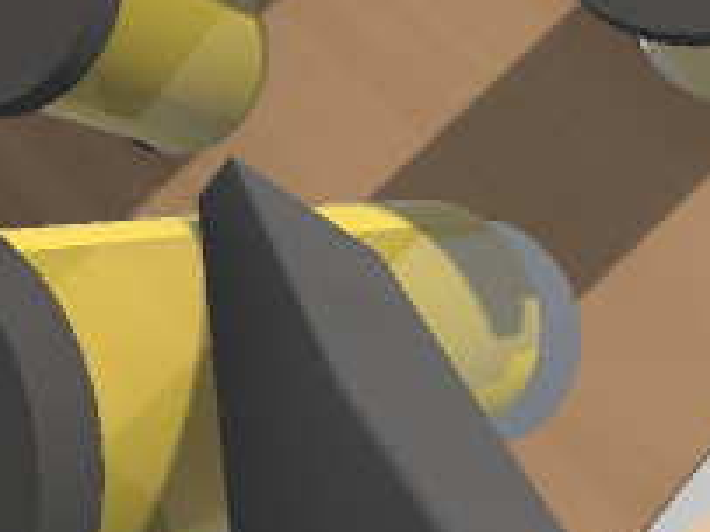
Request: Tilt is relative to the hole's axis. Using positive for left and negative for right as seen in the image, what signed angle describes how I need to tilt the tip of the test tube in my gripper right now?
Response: 6°

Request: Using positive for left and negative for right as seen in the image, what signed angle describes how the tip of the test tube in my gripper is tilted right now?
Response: -6°

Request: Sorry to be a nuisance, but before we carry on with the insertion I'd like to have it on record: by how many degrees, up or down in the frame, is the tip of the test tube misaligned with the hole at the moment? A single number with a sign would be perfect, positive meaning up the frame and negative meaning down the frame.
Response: +6°

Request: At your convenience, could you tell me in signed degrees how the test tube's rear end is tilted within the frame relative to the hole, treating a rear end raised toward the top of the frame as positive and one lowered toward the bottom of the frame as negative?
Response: -6°

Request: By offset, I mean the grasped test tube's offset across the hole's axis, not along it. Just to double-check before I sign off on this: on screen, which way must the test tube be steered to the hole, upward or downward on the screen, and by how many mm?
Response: Downward, 1.1 mm

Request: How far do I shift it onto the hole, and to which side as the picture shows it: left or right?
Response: 0.9 mm to the left

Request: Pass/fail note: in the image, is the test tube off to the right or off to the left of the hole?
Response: Off to the right

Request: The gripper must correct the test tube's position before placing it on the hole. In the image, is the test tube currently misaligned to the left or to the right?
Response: To the right
